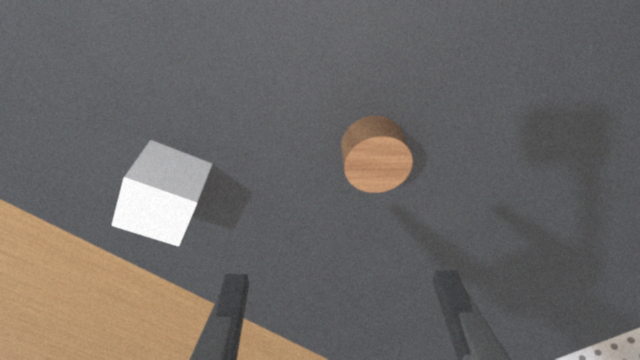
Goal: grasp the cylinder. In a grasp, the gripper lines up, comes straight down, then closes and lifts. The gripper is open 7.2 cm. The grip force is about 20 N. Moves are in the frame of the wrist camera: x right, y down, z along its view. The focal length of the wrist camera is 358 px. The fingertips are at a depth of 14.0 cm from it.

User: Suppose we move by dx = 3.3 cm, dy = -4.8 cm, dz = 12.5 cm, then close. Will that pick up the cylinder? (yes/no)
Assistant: yes
